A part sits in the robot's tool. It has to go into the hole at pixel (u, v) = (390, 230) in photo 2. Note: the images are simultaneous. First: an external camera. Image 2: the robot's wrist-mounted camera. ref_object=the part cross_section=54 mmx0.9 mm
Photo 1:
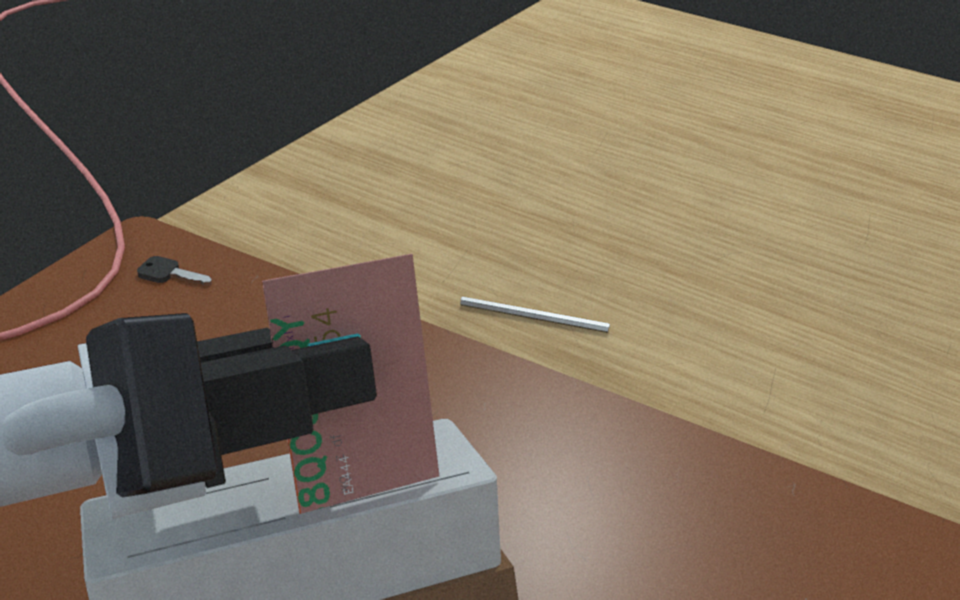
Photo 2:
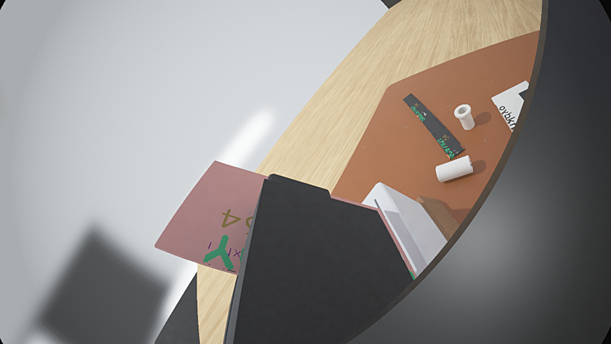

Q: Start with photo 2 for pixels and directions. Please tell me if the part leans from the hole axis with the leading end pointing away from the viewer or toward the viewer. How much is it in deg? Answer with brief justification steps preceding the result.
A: Leading end at (399, 244)
50 mm back along its center line: (289, 220)
If it were straight, that would be at (296, 206)
The difference has a component of 2.8 px away from the viewer
At about 0.83 px/mm, that's 2.8 / 0.83 = 3.4 mm
Its tail end leans asin(3.4 / 50) = 4° that way, so its leading end points toward the viewer
Answer: 4 degrees toward
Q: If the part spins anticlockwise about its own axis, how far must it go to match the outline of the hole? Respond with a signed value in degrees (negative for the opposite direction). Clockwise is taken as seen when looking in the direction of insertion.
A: -2
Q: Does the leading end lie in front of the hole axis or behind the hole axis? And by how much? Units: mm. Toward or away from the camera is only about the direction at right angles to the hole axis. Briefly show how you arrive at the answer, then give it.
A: Photo 2: leading end at (399, 244), hole at (390, 230)
Photo 1: leading end at (371, 494), hole at (401, 489)
Let g be the gap along the axis, d the offset away from photo 2's camera, and s the offset downward in photo 2
s ≈ 4.5 mm
In photo 2 it looks -6.1 mm out along the axis: 0.74 g + 0.67 d - 0.02 s = -6.1
In photo 1 it looks -11.1 mm across the axis (right is positive): 0.69 d - 0.73 s = -11.1
Solving: g = 2.1 mm, d = -11.3 mm
Answer: 11.3 mm in front
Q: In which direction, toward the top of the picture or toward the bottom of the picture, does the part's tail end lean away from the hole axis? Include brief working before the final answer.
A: Leading end at (399, 244)
50 mm back along its center line: (289, 220)
If it were straight, that would be at (296, 206)
The difference has a component of 17.0 px toward the bottom of the picture
At about 2.9 px/mm, that's 17.0 / 2.9 = 5.9 mm
Its tail end leans asin(5.9 / 50) = 7° that way, so its leading end points toward the top of the picture
Answer: Down
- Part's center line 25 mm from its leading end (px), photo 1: (362, 431)
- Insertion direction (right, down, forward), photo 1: [0.05, 0.93, 0.36]
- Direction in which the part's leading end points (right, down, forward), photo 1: [0.10, 0.96, 0.24]
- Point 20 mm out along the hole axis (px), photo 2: (359, 218)
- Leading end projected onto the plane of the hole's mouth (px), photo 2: (402, 245)
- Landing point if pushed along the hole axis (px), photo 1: (371, 499)
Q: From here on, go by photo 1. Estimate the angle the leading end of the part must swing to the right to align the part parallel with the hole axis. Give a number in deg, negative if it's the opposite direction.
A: -2
